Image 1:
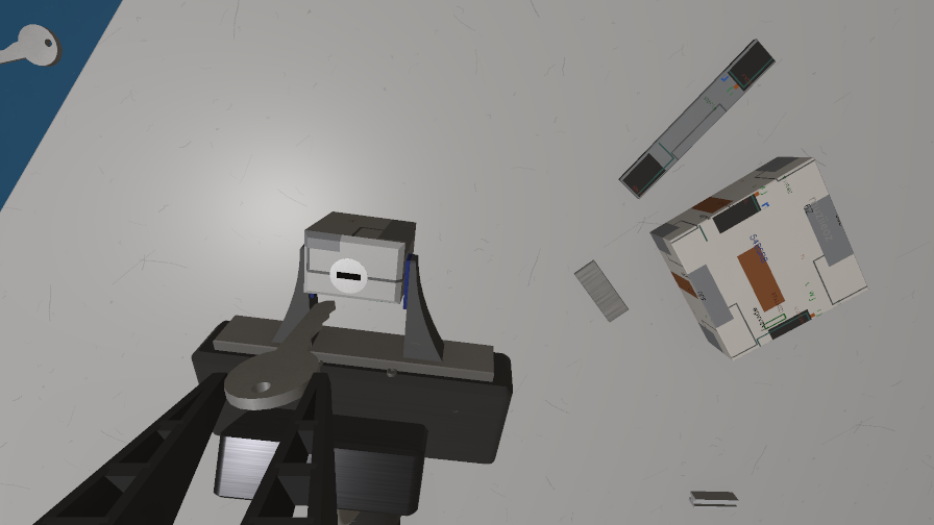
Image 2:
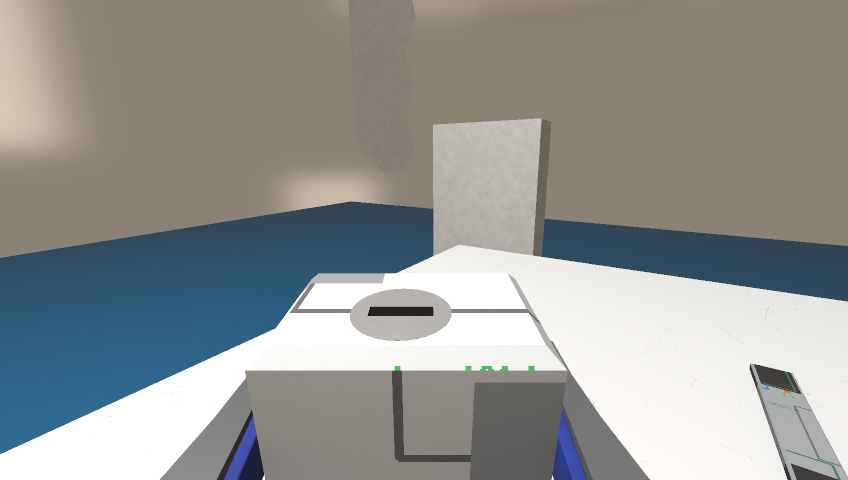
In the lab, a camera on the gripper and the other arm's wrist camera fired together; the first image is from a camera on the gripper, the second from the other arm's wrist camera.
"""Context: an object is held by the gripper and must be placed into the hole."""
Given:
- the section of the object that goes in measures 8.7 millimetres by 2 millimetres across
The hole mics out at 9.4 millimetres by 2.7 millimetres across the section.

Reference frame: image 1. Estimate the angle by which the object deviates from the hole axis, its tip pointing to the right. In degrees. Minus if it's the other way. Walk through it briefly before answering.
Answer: Tip at (331, 302)
50 mm back along its center line: (260, 394)
If it were straight, that would be at (260, 394)
The difference has a component of 0.0 px to the right
At about 4.35 px/mm, that's 0.0 / 4.35 = 0.0 mm
Its rear end leans asin(0.0 / 50) = 0° that way
Answer: 0
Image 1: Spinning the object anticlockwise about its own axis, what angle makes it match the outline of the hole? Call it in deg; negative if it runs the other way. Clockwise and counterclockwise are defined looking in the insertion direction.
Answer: -8
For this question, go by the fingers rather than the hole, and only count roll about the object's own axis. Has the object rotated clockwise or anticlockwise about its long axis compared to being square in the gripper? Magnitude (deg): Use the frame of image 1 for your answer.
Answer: 0 deg
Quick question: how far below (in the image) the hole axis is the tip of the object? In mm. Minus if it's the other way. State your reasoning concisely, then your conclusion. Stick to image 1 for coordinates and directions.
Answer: Tip at (331, 302), hole at (348, 276)
Gap along the axis ≈ 20.4 mm
Pushed straight in, it lands at (347, 281)
Its miss has a component of 4.9 px toward the bottom of the picture
Scale that way ≈ 2.39 px/mm
Offset = 4.9 / 2.39 = 2.1 mm
Answer: 2.1
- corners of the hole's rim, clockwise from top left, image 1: (336, 271), (360, 274), (360, 280), (336, 277)
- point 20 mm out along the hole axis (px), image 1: (332, 297)
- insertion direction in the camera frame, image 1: [0.00, -0.32, 0.95]
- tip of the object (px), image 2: (394, 171)
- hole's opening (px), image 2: (401, 311)
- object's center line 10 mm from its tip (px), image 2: (392, 82)
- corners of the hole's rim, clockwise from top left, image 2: (370, 306), (433, 306), (433, 316), (367, 316)
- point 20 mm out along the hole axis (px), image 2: (397, 172)
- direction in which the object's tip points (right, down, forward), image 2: [0.00, 0.95, 0.31]
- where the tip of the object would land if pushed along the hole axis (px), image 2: (398, 318)
